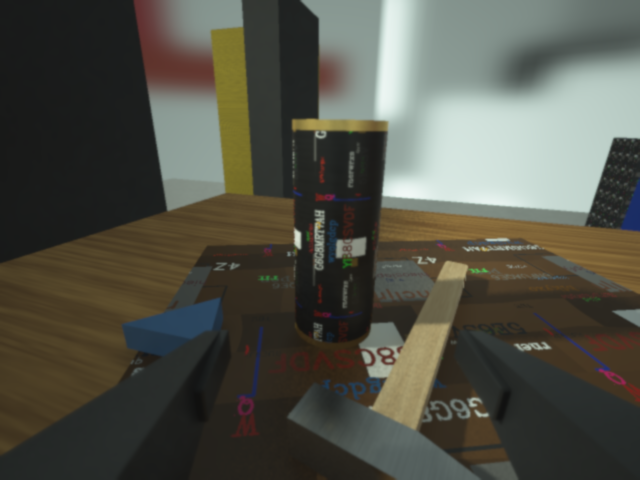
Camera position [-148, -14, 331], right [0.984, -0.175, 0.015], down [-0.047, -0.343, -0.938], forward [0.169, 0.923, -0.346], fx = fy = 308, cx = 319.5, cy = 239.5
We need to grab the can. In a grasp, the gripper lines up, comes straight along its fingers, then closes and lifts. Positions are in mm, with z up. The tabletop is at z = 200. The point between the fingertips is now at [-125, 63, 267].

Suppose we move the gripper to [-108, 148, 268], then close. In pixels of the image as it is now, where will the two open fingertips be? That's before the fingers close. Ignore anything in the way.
[275, 242] and [398, 243]

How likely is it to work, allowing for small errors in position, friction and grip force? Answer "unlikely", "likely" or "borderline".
unlikely

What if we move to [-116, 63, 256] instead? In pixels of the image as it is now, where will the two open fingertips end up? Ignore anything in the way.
[261, 367] and [474, 367]

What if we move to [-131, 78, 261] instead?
[218, 331] and [413, 331]

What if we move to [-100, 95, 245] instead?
[300, 331] and [458, 331]

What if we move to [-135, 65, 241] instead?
[207, 406] and [415, 406]
